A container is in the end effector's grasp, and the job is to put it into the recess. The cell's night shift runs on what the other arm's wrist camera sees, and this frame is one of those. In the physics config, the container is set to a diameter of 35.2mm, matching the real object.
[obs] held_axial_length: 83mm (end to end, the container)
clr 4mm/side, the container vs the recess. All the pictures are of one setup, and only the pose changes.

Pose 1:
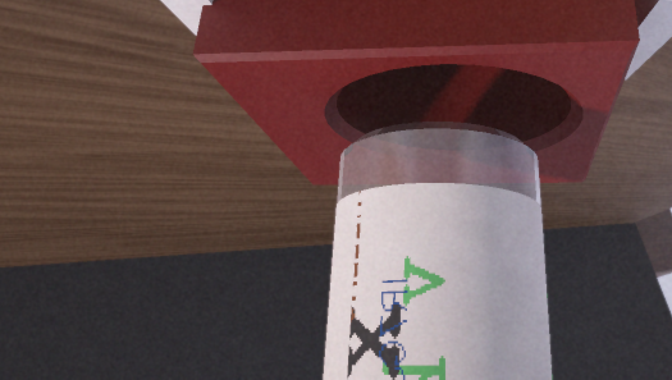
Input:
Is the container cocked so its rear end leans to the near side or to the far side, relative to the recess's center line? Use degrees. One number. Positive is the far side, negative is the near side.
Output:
+0.1
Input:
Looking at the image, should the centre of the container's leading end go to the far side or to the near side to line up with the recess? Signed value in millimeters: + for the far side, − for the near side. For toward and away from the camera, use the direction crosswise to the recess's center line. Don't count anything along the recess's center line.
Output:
+0.3
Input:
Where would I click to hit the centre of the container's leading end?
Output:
(439, 153)
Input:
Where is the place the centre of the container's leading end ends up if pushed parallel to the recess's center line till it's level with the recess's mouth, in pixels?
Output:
(439, 120)
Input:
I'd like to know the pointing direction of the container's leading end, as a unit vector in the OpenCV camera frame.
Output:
[0.01, -0.90, 0.44]

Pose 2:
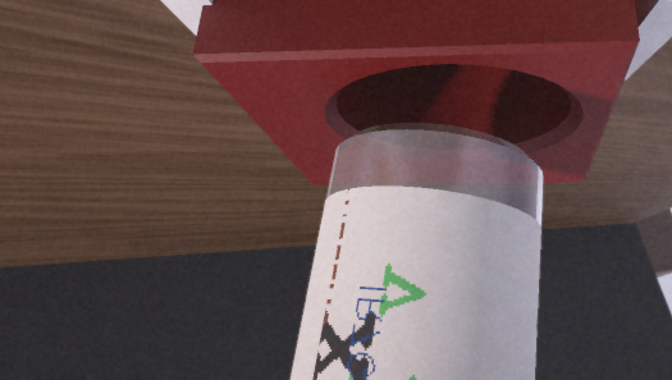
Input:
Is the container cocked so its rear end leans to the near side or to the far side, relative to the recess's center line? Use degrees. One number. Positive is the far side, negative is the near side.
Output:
-0.7
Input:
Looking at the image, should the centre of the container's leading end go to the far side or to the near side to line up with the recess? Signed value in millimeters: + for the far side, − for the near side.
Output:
+5.8
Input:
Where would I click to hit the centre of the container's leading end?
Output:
(439, 158)
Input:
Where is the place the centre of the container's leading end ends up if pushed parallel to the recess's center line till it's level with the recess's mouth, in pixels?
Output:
(440, 109)
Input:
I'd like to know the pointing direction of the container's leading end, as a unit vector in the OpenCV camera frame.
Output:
[0.12, -0.89, 0.45]
